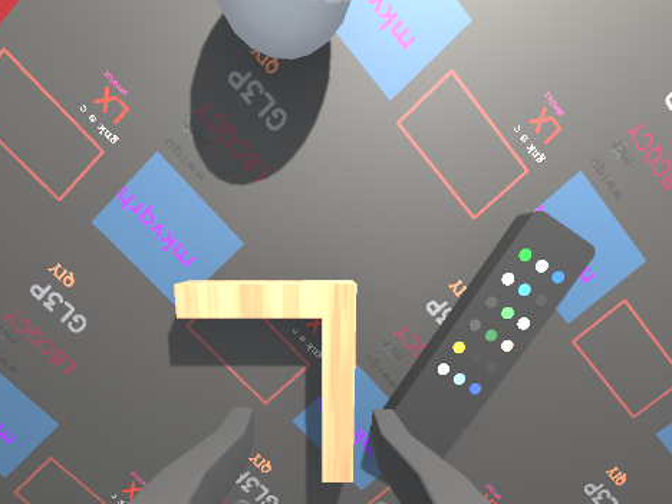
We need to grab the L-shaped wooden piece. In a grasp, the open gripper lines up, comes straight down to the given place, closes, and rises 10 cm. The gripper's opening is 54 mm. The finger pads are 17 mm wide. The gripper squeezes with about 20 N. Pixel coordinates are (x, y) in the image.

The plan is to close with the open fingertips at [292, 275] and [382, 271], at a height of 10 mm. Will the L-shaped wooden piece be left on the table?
Yes.
